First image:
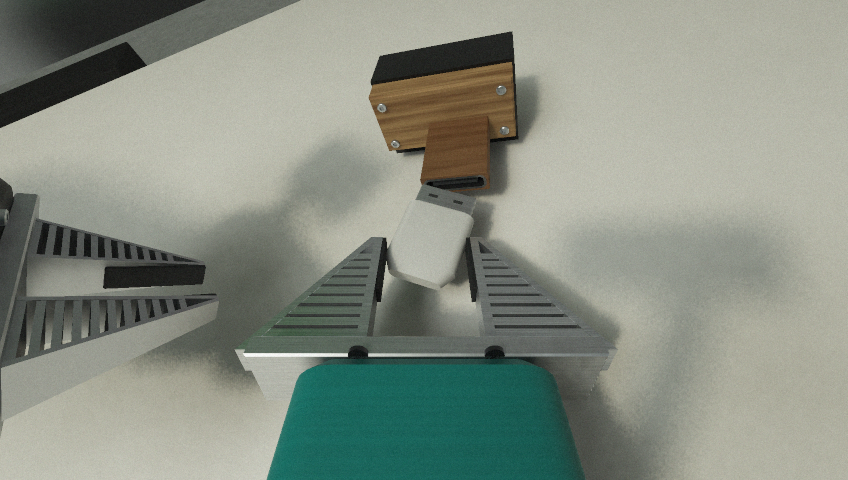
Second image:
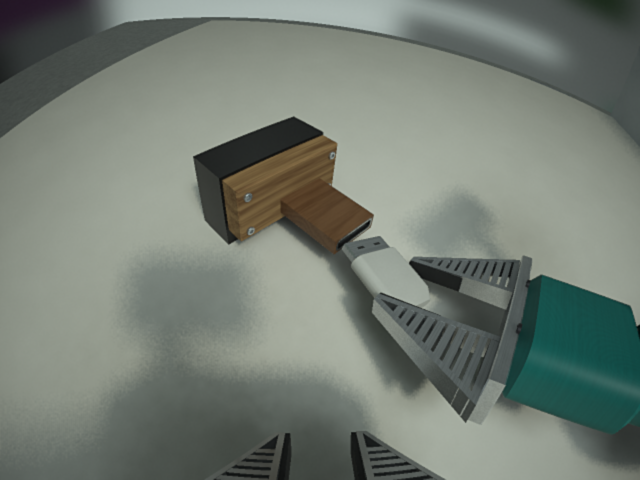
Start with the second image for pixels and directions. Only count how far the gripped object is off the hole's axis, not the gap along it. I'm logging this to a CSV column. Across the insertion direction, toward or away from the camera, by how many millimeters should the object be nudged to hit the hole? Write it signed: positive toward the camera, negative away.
-1.9
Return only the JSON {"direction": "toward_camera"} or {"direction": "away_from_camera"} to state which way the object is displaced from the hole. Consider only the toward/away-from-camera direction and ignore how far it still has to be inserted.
{"direction": "toward_camera"}
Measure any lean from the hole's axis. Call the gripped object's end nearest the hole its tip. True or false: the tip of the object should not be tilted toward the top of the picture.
True
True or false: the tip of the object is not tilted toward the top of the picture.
False
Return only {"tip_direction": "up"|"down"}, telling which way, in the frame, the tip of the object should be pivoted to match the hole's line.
{"tip_direction": "down"}
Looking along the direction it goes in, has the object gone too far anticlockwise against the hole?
No
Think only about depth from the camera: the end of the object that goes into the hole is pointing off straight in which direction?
Away from the camera
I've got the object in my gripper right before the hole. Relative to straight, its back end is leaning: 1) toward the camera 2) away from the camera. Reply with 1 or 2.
1
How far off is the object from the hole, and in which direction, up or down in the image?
1.3 mm down
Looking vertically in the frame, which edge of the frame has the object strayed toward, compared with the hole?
The bottom edge
